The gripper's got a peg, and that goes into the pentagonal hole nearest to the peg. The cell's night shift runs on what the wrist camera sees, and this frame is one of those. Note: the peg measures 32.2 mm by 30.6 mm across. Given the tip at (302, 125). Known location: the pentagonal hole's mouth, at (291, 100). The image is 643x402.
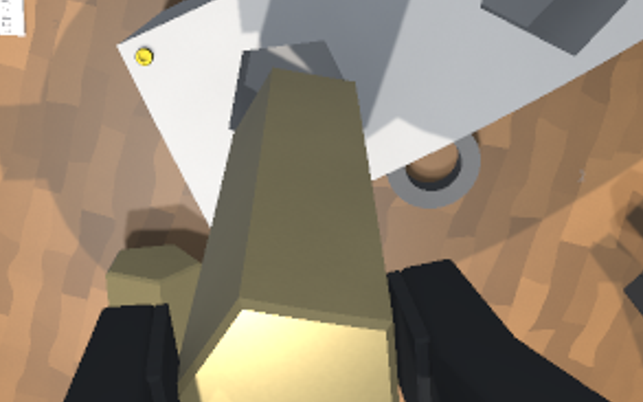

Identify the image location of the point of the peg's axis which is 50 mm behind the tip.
(300, 222)
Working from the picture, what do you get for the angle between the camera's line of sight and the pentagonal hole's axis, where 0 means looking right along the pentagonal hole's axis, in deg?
14.0°
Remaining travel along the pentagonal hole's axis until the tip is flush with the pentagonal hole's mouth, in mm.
Unclear when looking along the axis: roughly 0 to 14 mm. A look from the side would settle it.
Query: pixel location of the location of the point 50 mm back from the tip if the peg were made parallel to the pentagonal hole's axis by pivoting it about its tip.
(299, 197)
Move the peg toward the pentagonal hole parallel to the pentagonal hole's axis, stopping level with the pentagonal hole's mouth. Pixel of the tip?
(303, 115)
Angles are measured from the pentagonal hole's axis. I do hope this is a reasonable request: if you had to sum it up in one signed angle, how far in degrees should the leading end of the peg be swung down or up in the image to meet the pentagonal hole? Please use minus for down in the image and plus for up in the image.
-6.0°
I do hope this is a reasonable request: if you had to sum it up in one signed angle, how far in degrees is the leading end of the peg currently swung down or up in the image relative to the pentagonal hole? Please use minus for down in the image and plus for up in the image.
+6.0°
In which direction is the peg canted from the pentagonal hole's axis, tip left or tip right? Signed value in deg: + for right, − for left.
-0.4
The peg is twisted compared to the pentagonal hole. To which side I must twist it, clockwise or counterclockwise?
Counterclockwise
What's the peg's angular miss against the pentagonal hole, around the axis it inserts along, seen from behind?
18.7 degrees clockwise
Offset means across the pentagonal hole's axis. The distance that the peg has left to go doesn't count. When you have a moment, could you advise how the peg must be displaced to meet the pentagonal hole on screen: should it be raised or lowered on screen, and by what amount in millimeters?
Raised, 4.1 mm
